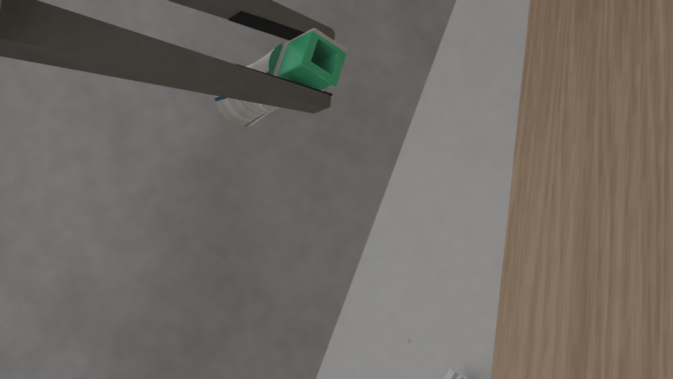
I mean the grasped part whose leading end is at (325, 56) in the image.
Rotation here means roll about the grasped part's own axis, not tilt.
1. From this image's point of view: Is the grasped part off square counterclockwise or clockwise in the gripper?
Clockwise
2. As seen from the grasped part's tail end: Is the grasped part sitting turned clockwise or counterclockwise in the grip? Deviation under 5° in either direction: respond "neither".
Counterclockwise
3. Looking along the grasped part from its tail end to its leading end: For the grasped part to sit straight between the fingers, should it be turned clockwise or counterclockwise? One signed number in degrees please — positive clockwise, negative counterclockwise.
15.3
